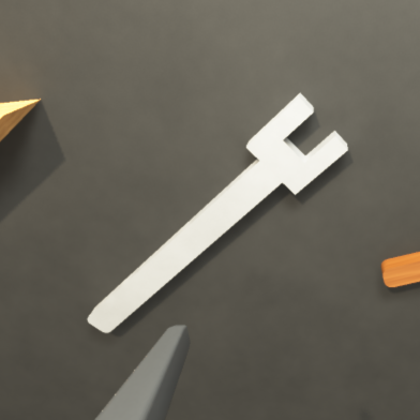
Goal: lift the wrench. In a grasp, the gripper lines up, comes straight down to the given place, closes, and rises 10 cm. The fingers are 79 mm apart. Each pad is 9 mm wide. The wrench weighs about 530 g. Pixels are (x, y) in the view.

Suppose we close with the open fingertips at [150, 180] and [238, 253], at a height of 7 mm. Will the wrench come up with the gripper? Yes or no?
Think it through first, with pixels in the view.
Way in: clear.
The fingers overlap it by 5 mm from their tips.
Width at the pads: 20 mm
Once gripped, the pads press on it head-on.
Weight: about 530 g
Center of mass: [208, 224], 3 mm horizontally from the middle of where it's gripped
The pads can hold that.
Answer: Yes
